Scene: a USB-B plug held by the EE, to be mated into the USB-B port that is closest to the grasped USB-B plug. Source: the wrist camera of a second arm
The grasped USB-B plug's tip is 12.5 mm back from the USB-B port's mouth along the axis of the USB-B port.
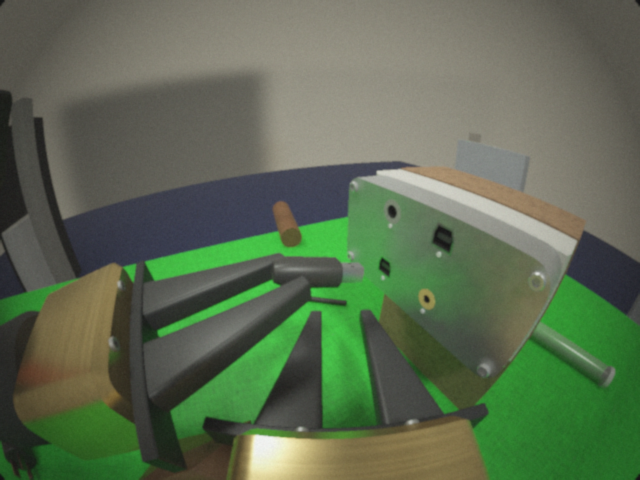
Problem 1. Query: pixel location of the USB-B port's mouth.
[384, 266]

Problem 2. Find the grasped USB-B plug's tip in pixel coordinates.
[360, 271]

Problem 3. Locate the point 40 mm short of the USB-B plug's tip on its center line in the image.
[275, 272]

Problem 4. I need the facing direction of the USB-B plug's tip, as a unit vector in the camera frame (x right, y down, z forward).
[0.95, 0.04, 0.32]

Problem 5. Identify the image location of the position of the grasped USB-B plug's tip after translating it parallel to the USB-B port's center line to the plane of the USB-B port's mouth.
[380, 264]

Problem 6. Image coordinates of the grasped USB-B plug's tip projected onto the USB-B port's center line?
[364, 273]

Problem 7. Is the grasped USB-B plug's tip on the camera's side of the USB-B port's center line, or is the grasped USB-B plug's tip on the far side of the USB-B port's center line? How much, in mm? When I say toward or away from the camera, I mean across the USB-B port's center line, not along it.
Far side, 3.2 mm

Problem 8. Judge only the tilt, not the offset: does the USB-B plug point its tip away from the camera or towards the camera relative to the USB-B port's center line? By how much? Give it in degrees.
Towards, 1 degree

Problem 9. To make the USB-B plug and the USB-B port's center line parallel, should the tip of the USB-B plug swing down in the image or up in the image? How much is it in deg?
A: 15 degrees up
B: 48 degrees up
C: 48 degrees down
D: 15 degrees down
A

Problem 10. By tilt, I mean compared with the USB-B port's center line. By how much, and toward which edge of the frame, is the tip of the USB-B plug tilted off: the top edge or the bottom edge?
15° toward the bottom edge
